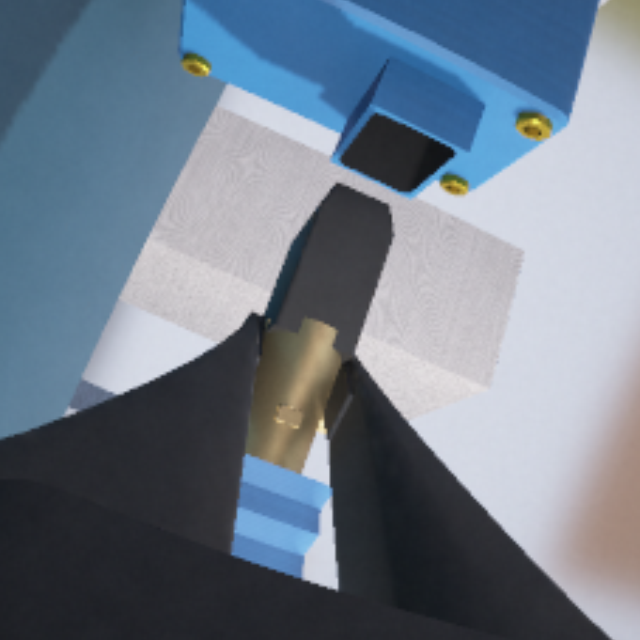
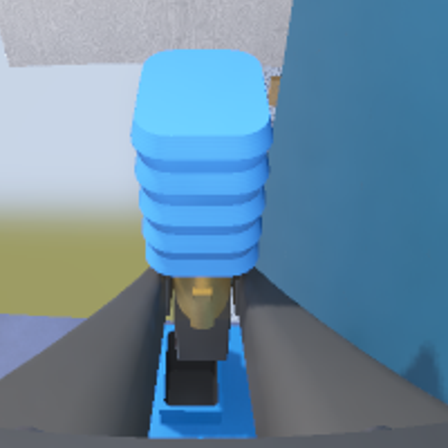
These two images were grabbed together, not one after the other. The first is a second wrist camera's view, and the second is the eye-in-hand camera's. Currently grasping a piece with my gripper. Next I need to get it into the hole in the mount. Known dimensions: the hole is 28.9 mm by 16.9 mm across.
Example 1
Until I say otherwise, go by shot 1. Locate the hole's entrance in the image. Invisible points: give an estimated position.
[393, 157]

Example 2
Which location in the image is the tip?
[349, 211]

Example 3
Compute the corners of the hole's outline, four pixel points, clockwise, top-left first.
[375, 110], [459, 152], [407, 195], [336, 162]

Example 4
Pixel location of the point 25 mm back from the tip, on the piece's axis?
[306, 328]

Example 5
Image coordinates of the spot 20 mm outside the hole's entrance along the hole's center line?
[357, 248]

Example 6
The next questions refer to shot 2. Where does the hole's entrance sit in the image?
[191, 367]

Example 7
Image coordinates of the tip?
[202, 332]

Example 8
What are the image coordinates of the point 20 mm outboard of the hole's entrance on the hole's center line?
[192, 332]

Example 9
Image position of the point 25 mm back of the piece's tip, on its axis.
[202, 286]

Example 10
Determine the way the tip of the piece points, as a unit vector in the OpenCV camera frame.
[0.00, 0.67, 0.75]

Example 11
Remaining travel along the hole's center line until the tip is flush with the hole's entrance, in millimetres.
12.1 mm

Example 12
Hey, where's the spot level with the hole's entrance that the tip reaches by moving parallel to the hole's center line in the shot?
[201, 352]

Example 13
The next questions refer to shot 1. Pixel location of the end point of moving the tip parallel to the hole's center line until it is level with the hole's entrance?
[370, 159]

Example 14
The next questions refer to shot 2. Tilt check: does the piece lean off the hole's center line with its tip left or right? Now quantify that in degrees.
1 degree right

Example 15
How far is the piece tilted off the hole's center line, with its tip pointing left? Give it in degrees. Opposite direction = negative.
-1

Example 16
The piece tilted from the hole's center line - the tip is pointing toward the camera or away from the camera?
Away

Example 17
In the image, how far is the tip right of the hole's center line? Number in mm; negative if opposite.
+3.1

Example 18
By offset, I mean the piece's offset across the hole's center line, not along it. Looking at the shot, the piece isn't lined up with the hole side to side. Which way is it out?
Right

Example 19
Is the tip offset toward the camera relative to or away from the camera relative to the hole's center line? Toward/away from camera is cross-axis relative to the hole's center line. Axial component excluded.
Away

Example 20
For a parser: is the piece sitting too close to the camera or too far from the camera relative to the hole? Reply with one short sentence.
It is too far from the camera.

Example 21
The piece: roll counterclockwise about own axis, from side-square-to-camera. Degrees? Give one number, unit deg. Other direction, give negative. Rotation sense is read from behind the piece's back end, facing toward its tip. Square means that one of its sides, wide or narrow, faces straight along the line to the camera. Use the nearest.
0

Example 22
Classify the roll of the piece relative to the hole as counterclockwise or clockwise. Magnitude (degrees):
0 degrees

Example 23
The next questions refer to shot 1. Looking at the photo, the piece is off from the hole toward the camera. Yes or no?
No

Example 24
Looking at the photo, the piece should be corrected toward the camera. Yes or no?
Yes
